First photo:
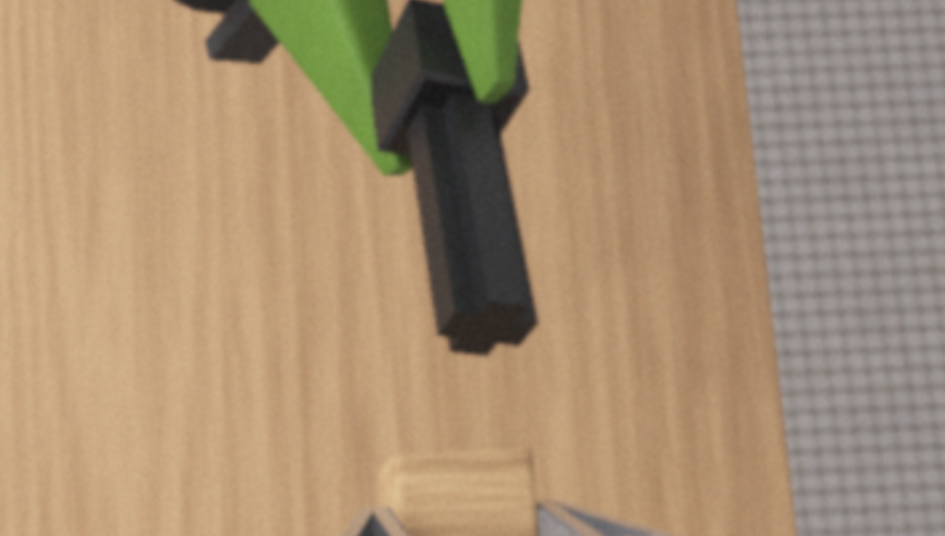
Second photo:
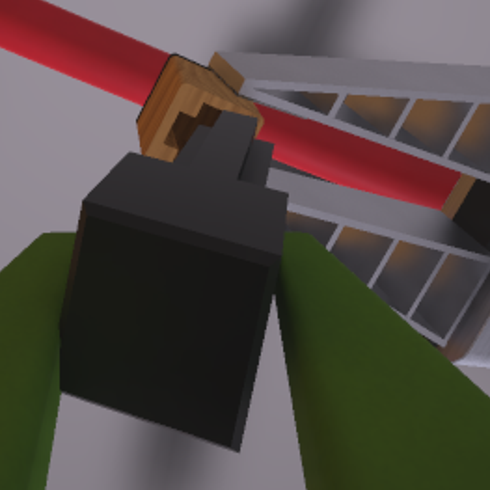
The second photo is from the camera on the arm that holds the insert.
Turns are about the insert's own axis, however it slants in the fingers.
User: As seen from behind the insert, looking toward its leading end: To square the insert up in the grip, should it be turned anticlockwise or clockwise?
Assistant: anticlockwise
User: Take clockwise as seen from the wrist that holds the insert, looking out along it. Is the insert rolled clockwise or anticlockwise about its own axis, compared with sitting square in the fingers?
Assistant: clockwise
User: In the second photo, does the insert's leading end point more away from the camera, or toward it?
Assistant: away
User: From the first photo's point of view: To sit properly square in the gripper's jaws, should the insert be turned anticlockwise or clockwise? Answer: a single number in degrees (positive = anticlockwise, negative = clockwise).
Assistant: -11
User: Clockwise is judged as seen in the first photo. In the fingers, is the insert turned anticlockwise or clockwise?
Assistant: anticlockwise
